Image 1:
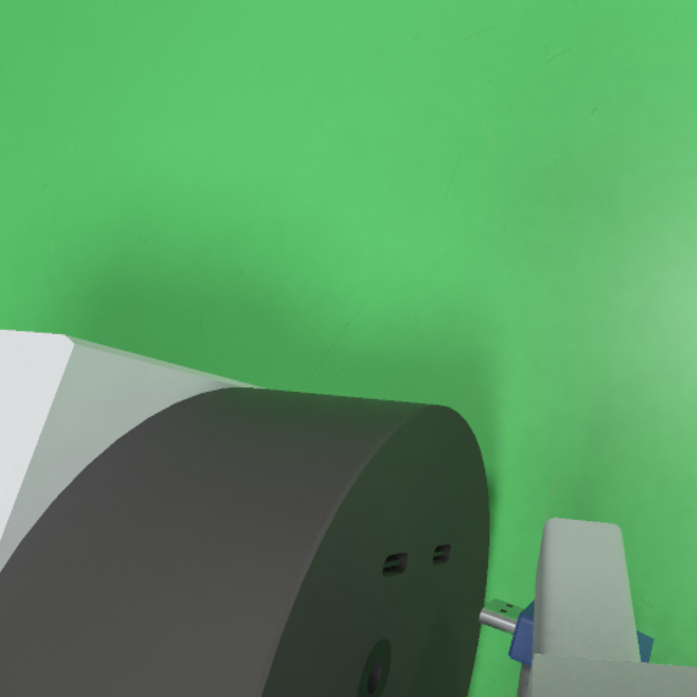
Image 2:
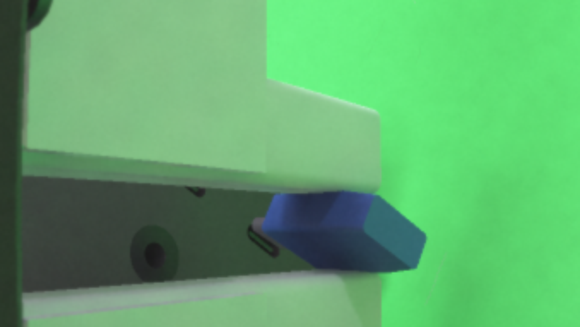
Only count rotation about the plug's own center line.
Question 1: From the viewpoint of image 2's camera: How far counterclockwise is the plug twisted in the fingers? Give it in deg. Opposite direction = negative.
-28
